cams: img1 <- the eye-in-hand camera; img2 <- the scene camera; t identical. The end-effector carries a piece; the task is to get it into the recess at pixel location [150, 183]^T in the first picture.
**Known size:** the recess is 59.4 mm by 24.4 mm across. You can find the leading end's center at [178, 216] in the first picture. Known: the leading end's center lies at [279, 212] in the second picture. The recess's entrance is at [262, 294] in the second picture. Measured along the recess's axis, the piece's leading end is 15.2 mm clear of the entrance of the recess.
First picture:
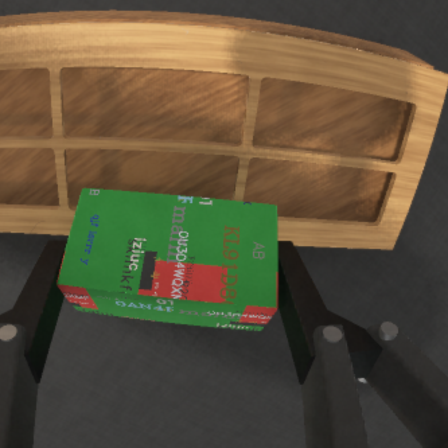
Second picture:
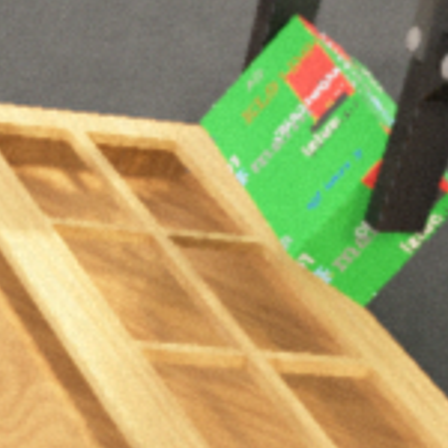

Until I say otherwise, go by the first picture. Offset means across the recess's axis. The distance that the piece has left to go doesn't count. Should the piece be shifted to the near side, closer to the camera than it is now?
Yes
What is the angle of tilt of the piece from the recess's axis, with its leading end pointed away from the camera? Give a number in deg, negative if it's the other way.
-27.5
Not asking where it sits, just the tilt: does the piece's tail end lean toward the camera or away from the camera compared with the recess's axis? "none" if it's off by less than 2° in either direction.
Away
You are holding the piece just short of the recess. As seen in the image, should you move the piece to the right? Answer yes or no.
No
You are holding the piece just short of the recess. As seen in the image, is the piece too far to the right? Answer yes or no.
Yes
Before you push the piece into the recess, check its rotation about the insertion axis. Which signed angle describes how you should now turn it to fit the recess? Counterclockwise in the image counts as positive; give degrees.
-2.9°
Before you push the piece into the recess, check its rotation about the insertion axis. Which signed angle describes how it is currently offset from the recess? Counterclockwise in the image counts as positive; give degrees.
+2.9°
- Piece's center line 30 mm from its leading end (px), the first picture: [166, 307]
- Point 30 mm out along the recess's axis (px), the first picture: [145, 232]
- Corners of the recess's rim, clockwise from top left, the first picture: [63, 148], [240, 156], [230, 217], [68, 210]
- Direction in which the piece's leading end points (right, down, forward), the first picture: [0.12, -0.87, 0.48]
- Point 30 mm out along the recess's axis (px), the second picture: [298, 164]
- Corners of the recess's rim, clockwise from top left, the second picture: [165, 234], [265, 243], [365, 359], [258, 350]
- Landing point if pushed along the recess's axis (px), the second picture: [260, 277]
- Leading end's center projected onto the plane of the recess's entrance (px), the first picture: [177, 193]
